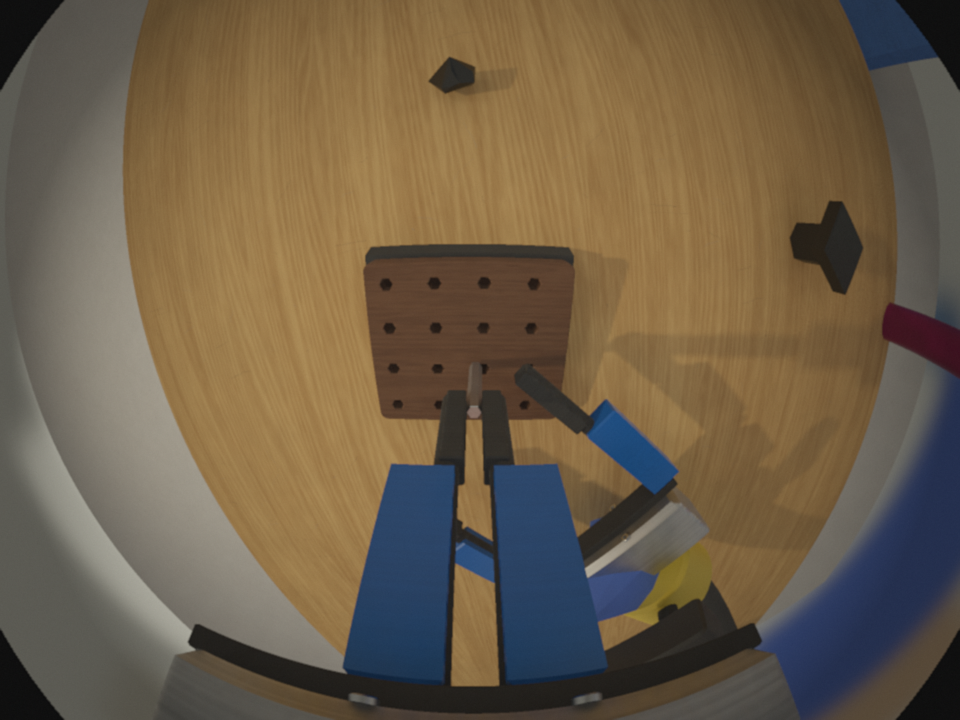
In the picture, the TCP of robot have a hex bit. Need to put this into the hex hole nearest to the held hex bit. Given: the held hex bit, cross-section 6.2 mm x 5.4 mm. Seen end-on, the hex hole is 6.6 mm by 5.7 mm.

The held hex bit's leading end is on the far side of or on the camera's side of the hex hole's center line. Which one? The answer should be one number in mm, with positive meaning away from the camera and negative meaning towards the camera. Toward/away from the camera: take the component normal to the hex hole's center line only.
-2.7
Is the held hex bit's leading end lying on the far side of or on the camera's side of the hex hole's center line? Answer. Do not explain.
camera's side
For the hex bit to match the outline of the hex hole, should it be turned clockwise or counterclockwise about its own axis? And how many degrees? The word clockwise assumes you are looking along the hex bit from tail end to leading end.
0°
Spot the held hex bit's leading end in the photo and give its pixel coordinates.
[475, 366]
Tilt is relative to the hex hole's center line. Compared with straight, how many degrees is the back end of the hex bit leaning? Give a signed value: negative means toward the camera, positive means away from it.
-5°
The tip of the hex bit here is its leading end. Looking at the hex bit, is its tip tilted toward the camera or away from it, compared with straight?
away
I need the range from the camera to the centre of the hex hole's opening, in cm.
17.3 cm
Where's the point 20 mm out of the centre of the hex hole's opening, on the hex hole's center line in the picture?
[484, 389]
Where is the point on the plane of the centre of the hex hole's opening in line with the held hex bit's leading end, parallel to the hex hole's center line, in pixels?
[475, 364]
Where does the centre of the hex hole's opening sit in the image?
[483, 369]
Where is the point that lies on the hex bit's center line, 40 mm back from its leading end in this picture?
[474, 405]
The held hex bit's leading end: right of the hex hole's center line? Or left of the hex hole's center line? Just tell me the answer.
left
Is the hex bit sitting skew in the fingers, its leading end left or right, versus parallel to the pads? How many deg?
right, 1°
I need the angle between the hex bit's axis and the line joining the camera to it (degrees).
22°
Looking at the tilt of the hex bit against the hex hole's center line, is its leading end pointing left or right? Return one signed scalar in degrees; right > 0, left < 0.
1
